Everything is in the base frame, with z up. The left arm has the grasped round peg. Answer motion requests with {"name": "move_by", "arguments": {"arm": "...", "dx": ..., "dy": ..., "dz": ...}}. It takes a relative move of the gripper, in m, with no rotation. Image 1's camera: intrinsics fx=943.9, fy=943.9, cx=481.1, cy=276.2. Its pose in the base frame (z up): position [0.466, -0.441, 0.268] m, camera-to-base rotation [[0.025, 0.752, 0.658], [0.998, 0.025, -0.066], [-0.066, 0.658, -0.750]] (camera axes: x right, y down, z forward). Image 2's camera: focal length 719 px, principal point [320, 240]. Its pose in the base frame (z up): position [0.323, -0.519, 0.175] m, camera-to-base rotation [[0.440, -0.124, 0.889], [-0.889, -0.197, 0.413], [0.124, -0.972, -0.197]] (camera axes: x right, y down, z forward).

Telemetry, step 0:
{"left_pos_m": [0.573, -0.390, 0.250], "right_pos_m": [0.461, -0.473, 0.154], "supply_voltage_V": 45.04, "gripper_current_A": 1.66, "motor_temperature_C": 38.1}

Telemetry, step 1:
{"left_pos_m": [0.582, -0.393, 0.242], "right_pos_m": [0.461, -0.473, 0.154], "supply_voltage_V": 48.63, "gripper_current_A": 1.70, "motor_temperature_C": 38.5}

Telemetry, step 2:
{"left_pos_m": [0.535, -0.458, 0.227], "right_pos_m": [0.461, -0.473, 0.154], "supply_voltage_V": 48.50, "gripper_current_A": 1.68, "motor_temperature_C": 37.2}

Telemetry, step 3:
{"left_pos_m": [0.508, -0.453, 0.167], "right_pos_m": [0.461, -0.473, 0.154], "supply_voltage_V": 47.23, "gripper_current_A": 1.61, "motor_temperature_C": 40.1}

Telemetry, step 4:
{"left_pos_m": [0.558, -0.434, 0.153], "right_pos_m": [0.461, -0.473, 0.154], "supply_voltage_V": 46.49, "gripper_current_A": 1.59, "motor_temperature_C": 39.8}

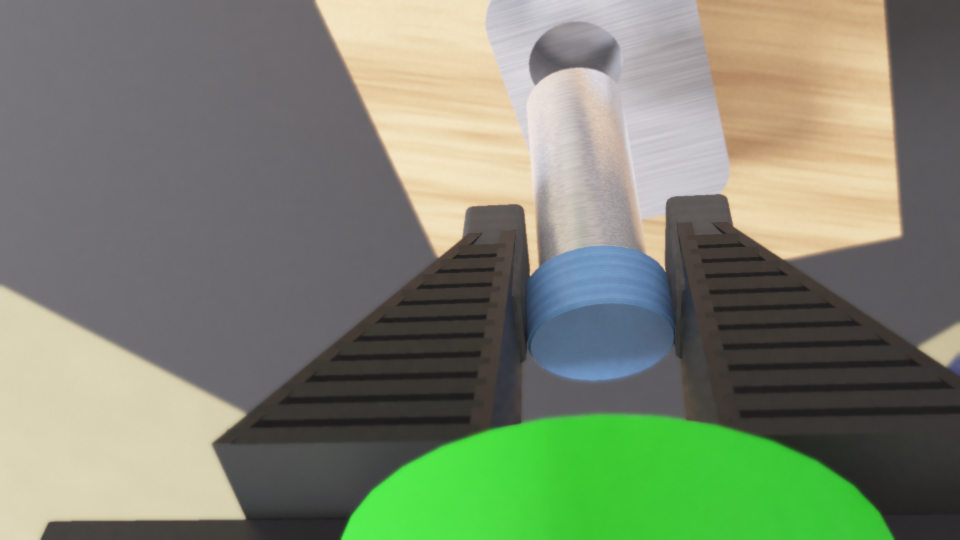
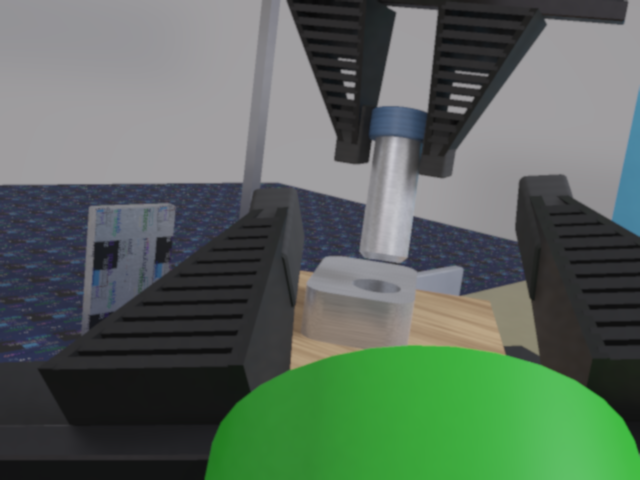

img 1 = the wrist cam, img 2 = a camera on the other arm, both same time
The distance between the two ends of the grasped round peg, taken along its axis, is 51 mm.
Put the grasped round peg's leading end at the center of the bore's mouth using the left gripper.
{"name": "move_by", "arguments": {"arm": "left", "dx": -0.001, "dy": 0.000, "dz": -0.009}}

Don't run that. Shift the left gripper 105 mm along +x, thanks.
{"name": "move_by", "arguments": {"arm": "left", "dx": 0.105, "dy": 0.000, "dz": 0.000}}
